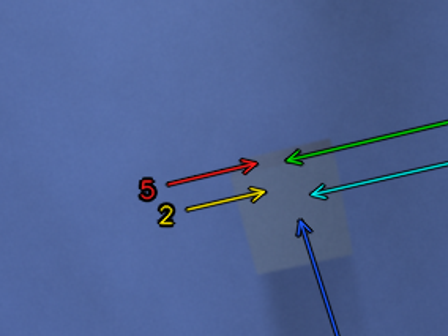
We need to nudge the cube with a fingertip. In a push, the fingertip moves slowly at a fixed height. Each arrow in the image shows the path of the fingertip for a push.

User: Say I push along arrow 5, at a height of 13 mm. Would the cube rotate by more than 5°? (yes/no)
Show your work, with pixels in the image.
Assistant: The push goes from (168, 184) to (255, 163).
In the image, it goes mostly right.
The center of mass is at (294, 204).
The push's line passes above the center of mass.
Pushing right, above the center of mass, turns it clockwise.
Answer: yes
